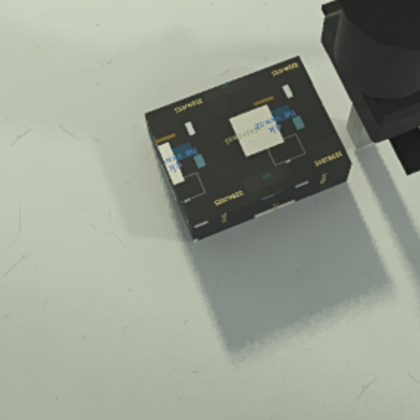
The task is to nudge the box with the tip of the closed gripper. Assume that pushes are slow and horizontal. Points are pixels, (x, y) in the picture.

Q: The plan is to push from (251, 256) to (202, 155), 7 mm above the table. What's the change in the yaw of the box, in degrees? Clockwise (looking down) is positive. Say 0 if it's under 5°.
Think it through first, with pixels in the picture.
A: In the picture, it goes mostly up.
The center of mass is at (246, 147). Projected to the push's height, it's at (246, 153).
The push's line passes left of the center of mass.
Pushing up, left of the center of mass, turns it clockwise.
Answer: 35
